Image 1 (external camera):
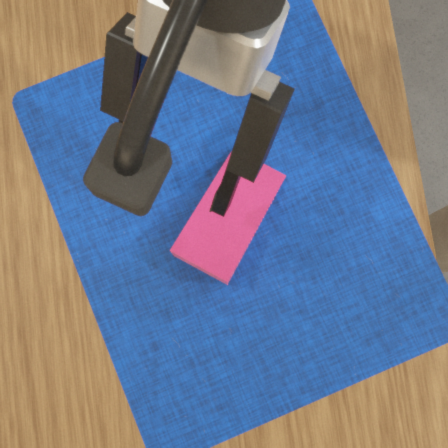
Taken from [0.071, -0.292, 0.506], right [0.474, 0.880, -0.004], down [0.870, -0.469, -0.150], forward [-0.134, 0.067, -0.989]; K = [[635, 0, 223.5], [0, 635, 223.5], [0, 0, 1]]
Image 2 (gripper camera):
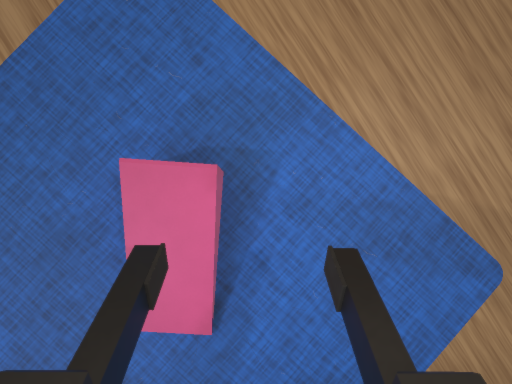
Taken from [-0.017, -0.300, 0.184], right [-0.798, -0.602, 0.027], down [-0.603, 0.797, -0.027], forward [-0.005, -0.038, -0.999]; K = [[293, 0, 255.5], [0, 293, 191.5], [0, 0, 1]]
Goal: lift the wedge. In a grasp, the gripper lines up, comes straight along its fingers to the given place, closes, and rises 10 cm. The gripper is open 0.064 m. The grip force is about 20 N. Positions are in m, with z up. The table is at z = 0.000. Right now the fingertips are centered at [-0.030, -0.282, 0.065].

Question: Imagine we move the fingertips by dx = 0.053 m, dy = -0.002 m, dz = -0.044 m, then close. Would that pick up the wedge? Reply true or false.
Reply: true
